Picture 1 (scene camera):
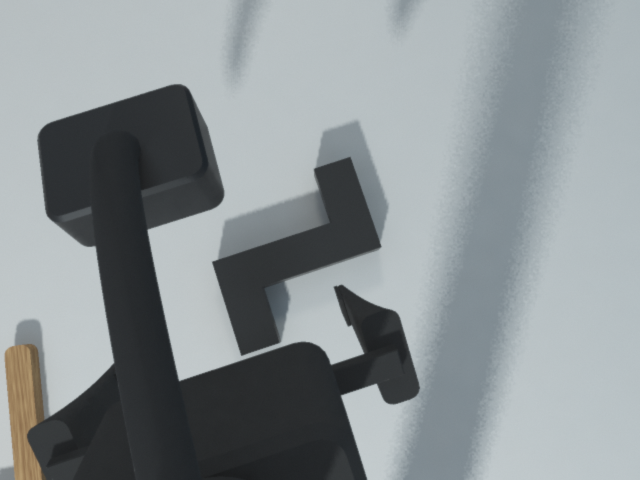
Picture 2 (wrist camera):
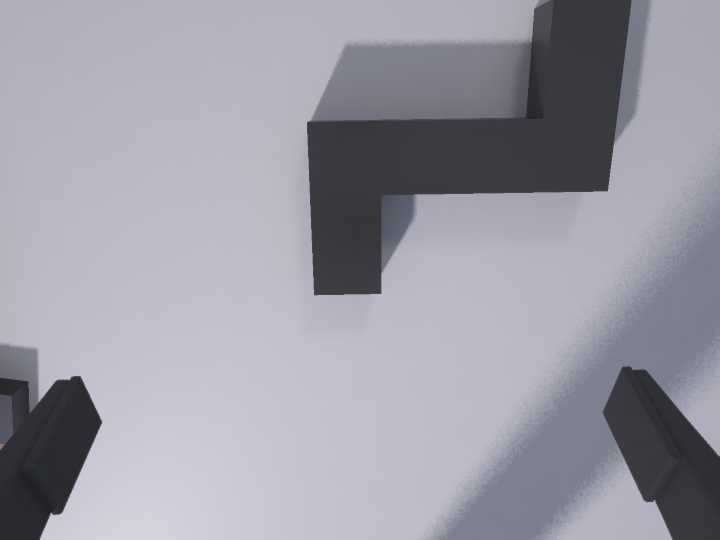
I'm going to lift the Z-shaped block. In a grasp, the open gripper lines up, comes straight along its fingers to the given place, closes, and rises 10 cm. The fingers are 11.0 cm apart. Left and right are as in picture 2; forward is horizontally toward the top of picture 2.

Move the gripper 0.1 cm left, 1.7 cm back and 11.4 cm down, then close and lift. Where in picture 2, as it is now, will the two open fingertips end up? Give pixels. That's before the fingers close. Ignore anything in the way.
(219, 293) and (476, 289)

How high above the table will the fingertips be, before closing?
1.0 cm

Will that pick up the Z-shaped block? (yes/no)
yes
